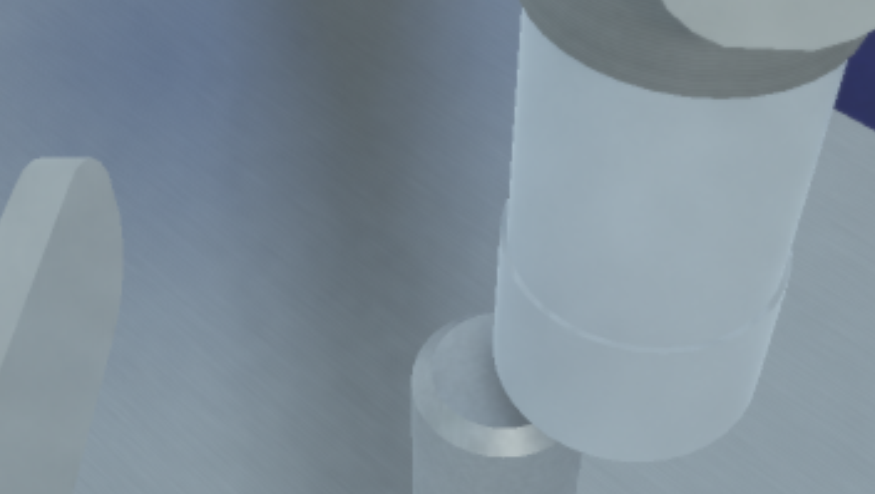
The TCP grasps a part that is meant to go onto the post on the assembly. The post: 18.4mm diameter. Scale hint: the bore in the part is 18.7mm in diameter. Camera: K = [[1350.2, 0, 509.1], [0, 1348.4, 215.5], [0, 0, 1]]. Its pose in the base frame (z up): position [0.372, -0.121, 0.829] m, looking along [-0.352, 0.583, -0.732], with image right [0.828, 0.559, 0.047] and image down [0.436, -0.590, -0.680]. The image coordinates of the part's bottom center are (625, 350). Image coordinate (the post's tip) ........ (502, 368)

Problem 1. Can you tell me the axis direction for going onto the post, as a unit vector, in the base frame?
[0.00, 0.00, -1.00]
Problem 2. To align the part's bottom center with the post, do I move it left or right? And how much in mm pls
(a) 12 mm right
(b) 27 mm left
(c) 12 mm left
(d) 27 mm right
c
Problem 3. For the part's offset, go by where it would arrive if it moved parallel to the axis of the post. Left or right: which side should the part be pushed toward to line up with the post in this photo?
left
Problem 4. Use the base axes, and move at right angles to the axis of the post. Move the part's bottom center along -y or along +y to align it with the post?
-y
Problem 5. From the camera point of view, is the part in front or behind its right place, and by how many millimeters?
Behind, 3 mm
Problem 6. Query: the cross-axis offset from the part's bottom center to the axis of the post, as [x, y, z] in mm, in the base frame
[-9.5, -7.9, 0.0]
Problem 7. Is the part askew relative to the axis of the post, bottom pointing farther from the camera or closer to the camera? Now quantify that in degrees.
0 degrees
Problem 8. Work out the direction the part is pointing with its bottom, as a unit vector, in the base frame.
[0.00, 0.00, -1.00]
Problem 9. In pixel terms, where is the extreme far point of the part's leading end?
(634, 252)
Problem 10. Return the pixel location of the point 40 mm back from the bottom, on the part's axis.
(680, 42)
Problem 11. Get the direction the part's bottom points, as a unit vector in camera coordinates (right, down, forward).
[-0.05, 0.68, 0.73]
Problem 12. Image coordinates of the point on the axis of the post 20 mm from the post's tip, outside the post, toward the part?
(512, 235)
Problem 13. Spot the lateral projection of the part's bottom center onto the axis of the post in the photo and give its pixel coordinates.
(503, 356)
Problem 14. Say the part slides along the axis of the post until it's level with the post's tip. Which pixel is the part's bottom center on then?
(623, 362)
